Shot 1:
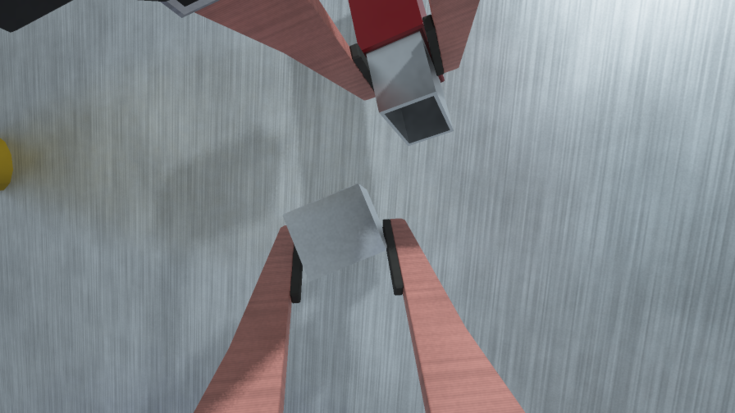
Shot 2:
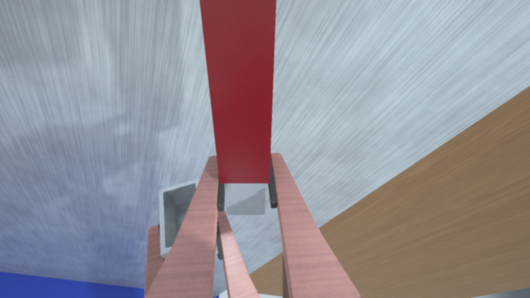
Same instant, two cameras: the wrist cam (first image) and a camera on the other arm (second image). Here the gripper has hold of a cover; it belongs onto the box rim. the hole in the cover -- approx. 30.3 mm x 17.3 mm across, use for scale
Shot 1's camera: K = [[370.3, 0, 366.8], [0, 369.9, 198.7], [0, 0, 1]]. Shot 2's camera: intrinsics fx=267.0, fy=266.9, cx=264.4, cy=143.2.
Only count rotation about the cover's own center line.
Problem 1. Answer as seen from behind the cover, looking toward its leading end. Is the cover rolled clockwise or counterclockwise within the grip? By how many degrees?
counterclockwise, 8°
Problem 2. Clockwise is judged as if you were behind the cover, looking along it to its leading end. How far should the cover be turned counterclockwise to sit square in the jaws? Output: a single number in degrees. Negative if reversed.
-8
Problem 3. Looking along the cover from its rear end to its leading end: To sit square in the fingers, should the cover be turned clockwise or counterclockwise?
clockwise
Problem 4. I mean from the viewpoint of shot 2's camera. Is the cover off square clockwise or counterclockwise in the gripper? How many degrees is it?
clockwise, 8°
